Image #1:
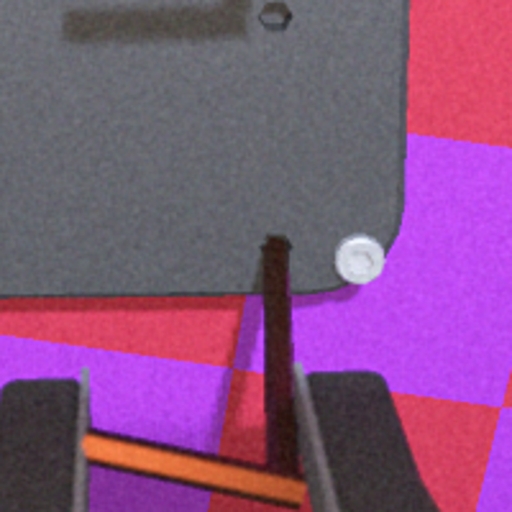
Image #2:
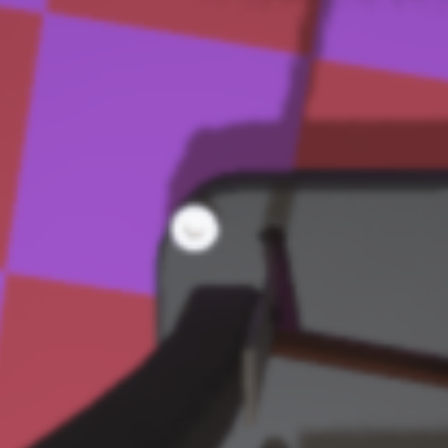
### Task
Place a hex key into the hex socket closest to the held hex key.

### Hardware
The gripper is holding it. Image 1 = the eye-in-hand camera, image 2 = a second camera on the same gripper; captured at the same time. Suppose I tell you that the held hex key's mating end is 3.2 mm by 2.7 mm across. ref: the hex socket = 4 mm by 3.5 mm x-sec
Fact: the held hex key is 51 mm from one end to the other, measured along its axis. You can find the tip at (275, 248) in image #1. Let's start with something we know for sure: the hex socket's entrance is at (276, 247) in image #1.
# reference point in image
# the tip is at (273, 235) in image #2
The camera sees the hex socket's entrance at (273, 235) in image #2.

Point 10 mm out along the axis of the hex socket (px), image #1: (282, 283)
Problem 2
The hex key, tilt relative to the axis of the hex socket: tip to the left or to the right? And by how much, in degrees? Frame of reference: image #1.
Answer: Right, 3.2°
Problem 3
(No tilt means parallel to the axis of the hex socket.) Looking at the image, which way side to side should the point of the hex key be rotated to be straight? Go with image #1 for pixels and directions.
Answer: Left
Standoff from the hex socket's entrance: 0.2 mm
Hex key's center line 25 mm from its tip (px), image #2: (280, 281)
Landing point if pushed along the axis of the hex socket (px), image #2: (273, 235)
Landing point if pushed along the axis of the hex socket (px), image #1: (275, 248)
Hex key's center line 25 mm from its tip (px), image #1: (278, 349)
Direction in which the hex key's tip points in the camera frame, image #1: [0.11, -0.29, 0.95]
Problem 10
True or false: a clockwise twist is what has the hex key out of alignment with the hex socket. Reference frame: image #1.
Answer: True
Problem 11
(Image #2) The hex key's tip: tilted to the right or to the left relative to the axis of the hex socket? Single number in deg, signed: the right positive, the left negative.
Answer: -3.2
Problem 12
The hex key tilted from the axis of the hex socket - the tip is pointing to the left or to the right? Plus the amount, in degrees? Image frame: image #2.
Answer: Left, 3.2°
